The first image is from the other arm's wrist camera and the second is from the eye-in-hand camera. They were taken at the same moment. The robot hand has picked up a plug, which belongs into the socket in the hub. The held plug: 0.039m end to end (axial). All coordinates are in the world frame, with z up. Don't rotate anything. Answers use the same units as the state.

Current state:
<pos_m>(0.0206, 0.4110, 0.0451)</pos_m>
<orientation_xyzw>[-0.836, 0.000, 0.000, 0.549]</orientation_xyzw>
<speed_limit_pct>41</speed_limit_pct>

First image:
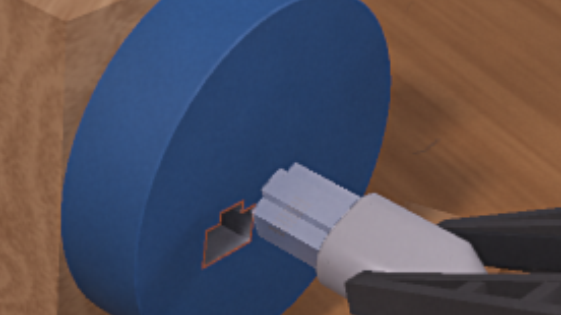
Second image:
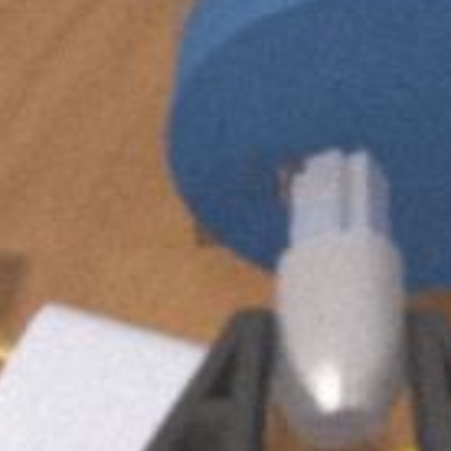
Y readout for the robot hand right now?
0.4110 m
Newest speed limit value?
41%
